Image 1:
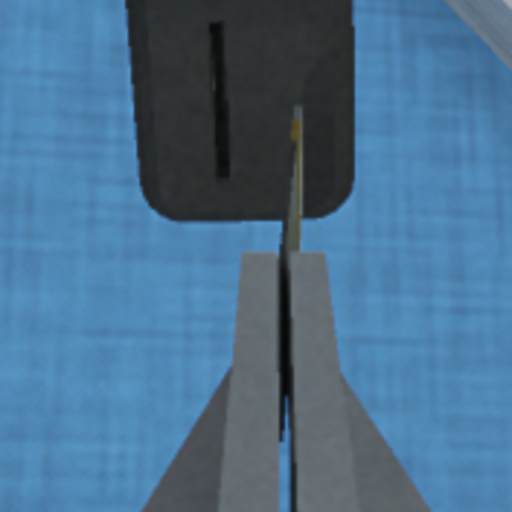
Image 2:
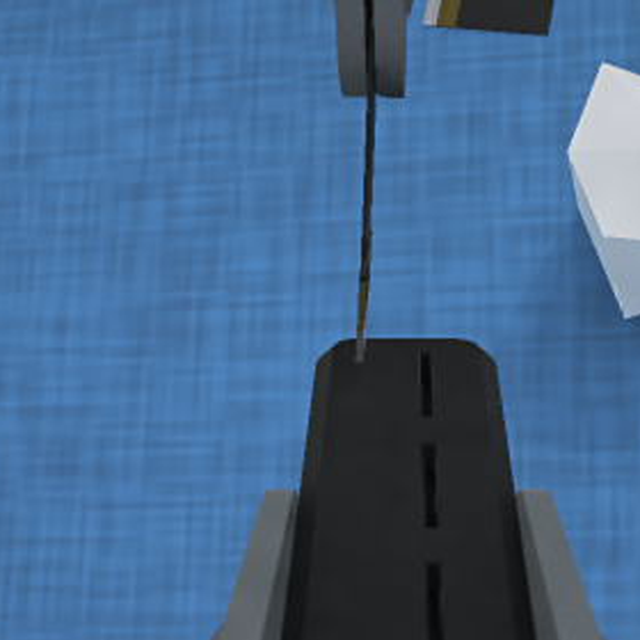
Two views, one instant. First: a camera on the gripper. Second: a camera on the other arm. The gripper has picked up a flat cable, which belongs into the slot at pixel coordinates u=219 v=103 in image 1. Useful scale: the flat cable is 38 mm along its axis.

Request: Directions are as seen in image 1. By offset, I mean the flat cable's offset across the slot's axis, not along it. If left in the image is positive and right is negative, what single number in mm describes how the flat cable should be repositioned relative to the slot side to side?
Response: +8.2 mm
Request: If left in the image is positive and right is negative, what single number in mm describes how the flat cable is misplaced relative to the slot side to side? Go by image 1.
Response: -8.2 mm
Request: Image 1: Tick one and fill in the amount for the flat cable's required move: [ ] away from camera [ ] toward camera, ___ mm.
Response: Toward camera, 7.1 mm
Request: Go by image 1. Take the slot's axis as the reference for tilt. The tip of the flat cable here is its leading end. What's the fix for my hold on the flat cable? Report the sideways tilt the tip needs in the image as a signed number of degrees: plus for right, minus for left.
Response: -3°
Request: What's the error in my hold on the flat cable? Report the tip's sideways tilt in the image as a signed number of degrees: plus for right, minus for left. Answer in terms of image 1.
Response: 3°
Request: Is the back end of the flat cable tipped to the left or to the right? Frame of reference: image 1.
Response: left
